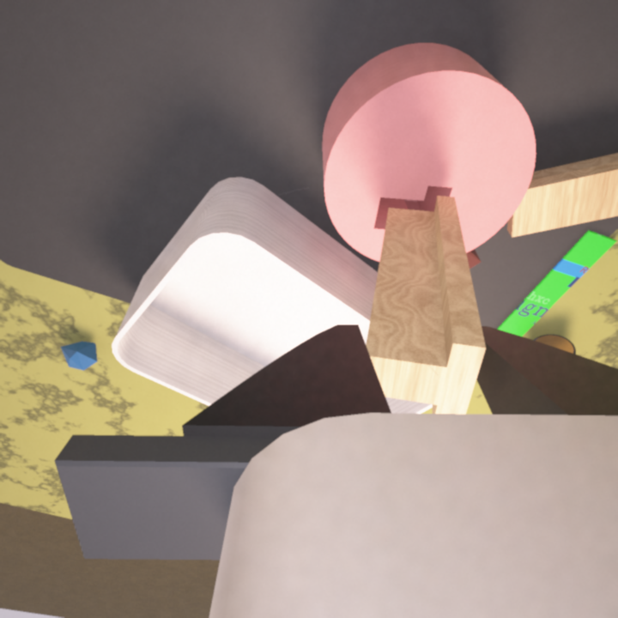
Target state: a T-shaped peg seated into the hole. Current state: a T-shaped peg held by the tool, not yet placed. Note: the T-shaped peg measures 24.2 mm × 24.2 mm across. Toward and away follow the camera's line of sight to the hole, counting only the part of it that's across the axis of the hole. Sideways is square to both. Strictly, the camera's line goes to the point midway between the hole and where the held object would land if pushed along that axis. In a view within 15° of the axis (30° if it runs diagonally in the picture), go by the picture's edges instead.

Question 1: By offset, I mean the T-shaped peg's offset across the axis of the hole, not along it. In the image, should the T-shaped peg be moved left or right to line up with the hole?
Left
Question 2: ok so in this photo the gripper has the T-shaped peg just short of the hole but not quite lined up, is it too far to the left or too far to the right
too far to the right
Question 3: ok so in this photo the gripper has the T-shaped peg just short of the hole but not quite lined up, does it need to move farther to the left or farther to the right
farther to the left
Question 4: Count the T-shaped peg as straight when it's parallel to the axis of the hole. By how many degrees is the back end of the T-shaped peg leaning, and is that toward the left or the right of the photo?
7°, toward the left.
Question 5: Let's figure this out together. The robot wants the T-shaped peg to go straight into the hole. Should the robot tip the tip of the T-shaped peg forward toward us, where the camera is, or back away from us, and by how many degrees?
Forward toward us, 13 degrees.
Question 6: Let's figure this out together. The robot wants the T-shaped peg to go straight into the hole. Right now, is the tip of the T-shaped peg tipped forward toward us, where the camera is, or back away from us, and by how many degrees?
Back away from us, 13 degrees.
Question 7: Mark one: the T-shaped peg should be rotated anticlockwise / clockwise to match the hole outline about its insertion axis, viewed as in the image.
clockwise
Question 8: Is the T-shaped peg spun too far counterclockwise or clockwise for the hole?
Counterclockwise
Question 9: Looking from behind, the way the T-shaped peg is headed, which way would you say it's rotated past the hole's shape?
Counterclockwise.
